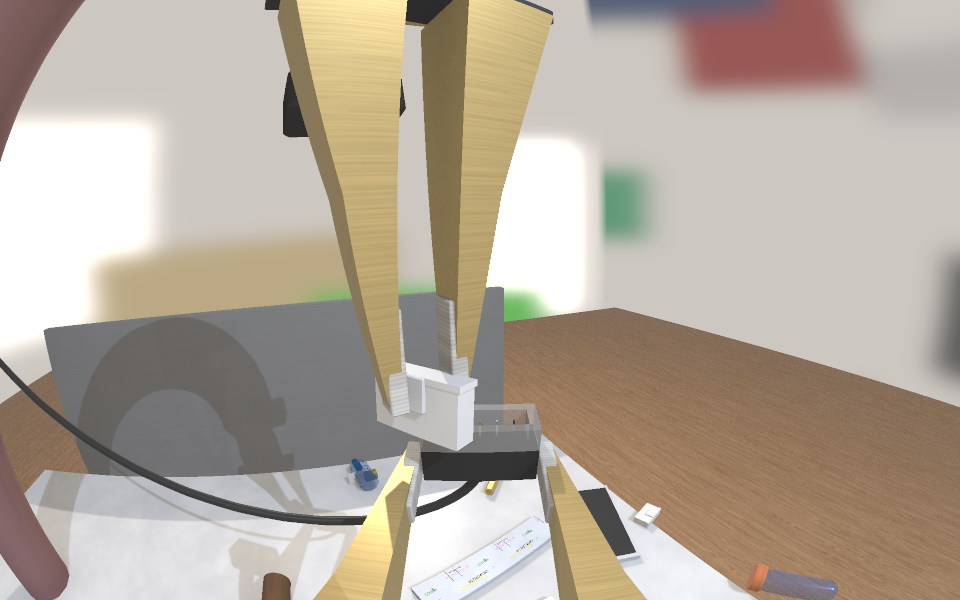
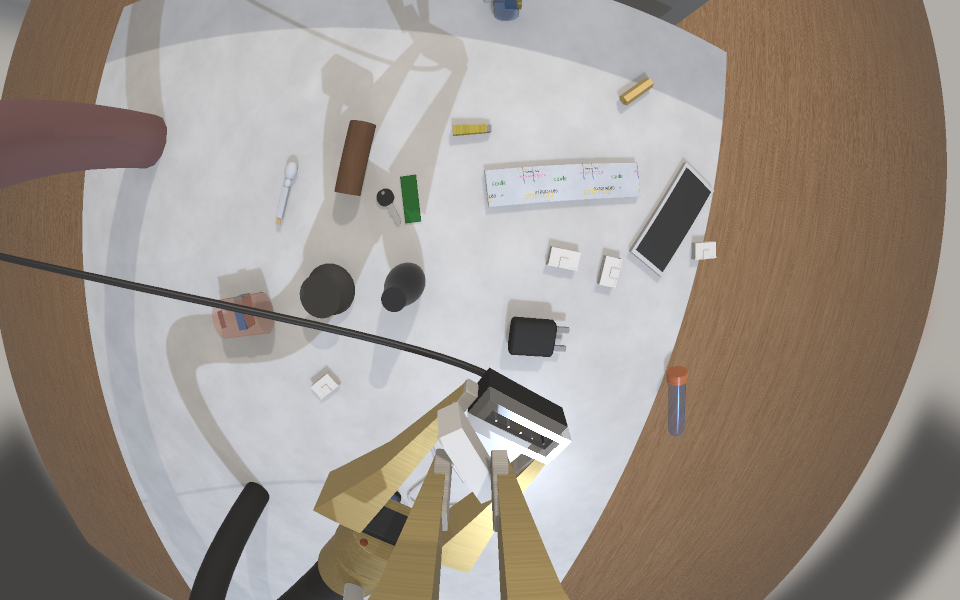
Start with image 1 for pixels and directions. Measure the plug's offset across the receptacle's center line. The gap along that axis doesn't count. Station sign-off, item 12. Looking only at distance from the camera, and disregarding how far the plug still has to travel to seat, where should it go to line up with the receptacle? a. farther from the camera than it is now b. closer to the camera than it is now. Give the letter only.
a
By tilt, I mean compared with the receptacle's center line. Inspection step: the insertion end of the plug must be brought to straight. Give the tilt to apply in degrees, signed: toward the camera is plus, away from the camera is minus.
-12°
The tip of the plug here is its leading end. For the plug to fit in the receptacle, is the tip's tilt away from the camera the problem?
No
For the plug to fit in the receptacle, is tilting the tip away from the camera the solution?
Yes
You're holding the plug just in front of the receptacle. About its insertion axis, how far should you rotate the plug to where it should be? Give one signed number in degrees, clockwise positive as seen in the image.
-32°
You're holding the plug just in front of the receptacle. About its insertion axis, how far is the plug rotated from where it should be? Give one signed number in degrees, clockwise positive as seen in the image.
+32°
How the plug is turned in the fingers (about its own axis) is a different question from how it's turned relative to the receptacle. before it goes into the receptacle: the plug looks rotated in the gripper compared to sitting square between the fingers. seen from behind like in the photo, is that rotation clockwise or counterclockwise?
counterclockwise
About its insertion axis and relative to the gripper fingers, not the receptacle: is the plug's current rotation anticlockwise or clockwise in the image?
anticlockwise
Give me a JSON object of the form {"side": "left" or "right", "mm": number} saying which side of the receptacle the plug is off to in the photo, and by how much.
{"side": "left", "mm": 19.4}
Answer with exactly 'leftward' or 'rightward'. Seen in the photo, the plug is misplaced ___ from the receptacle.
leftward
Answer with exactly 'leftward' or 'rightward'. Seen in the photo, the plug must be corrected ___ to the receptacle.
rightward
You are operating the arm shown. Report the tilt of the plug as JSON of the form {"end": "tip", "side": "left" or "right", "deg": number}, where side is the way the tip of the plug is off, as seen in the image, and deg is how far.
{"end": "tip", "side": "left", "deg": 3}
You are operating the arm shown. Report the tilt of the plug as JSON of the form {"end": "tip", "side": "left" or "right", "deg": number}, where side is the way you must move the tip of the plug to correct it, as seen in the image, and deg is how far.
{"end": "tip", "side": "right", "deg": 3}
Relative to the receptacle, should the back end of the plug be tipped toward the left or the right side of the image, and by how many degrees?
Toward the left side, 3 degrees
